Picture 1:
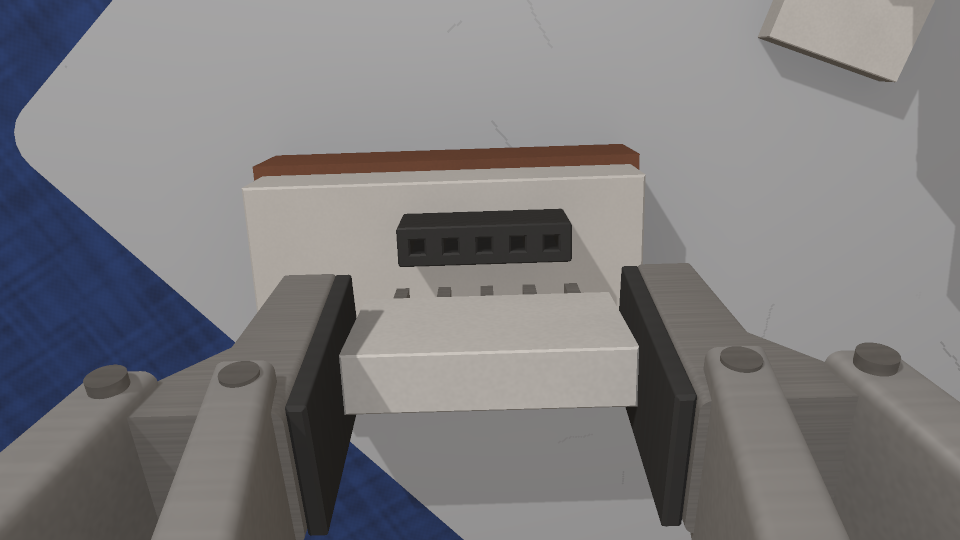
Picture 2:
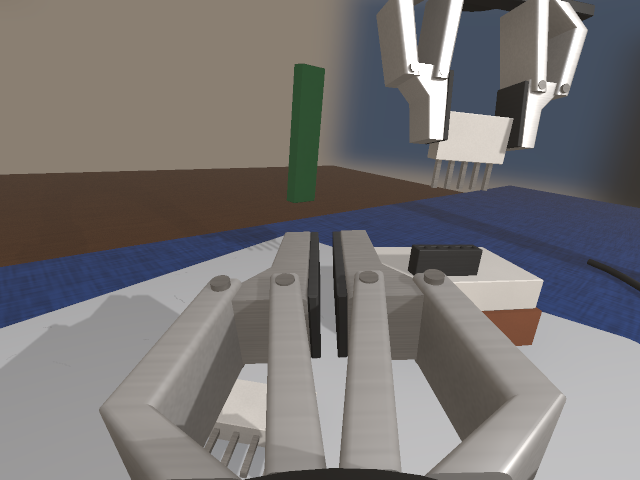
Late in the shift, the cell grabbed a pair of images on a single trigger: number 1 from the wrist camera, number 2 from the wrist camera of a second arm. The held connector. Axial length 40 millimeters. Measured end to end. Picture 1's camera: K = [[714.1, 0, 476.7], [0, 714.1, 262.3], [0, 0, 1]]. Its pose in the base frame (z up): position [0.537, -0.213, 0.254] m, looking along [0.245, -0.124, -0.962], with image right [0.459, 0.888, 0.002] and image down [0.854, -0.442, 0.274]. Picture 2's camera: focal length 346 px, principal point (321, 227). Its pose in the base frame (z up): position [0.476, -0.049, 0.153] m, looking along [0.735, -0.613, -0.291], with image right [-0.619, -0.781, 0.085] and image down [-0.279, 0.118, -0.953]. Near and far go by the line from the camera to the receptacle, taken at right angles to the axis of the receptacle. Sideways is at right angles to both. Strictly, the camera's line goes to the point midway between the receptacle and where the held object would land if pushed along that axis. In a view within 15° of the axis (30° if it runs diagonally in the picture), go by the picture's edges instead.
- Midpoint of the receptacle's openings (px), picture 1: (484, 245)
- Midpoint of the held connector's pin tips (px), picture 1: (486, 291)
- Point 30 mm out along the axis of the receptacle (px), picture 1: (486, 283)
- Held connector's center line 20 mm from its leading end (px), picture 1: (488, 329)
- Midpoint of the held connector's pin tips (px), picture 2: (459, 189)
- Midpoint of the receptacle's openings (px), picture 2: (447, 247)
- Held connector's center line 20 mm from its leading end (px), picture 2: (466, 152)
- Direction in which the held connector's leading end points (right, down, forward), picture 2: [-0.09, 0.95, 0.29]
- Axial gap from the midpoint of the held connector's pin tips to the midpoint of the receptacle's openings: 34.6 mm
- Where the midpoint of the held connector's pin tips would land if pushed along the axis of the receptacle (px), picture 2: (447, 246)
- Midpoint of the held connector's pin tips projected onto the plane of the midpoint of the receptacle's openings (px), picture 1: (484, 246)
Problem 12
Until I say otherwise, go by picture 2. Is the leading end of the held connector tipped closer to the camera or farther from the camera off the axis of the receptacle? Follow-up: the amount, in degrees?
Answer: 0.2° closer
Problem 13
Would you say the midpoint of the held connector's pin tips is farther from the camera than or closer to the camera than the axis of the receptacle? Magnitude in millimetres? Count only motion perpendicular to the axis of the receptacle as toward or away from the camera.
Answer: 0.1 mm farther
